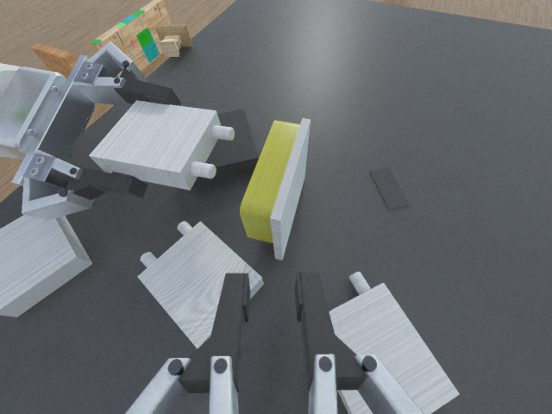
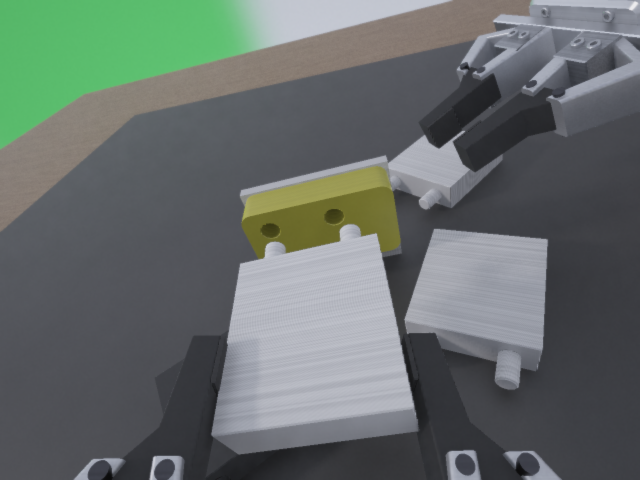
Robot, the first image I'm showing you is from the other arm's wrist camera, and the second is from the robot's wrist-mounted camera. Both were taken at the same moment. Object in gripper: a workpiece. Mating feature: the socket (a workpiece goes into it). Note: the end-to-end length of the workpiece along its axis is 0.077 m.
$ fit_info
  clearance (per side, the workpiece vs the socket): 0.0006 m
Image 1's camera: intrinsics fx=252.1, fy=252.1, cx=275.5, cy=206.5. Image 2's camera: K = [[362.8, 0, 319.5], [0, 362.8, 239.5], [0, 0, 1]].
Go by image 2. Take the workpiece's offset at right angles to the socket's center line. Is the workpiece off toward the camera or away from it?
toward
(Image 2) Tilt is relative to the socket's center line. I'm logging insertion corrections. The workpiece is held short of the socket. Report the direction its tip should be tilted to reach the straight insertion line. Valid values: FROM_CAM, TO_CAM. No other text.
FROM_CAM
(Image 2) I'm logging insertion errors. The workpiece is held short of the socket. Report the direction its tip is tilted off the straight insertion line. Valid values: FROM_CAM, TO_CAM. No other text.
TO_CAM
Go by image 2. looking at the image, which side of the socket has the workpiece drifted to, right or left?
right
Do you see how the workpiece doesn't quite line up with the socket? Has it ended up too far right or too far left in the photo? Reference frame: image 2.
It's ended up too far right.
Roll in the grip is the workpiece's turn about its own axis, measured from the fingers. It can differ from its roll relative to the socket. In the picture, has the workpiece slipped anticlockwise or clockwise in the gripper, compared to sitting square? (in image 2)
anticlockwise
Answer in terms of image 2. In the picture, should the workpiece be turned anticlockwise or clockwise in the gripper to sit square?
clockwise
